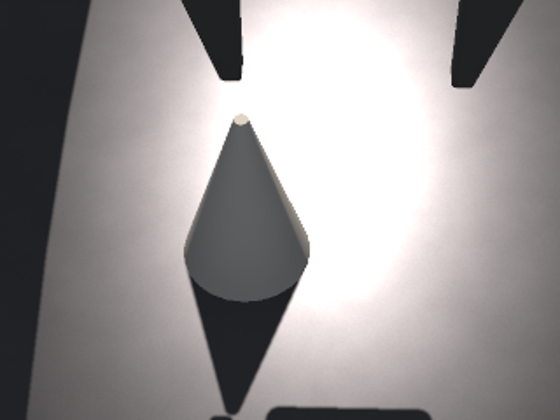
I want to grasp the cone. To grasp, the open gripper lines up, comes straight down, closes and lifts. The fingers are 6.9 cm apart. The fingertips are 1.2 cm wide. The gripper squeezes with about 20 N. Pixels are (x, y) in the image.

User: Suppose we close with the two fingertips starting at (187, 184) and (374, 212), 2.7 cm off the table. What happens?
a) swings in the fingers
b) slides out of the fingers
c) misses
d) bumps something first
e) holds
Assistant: e
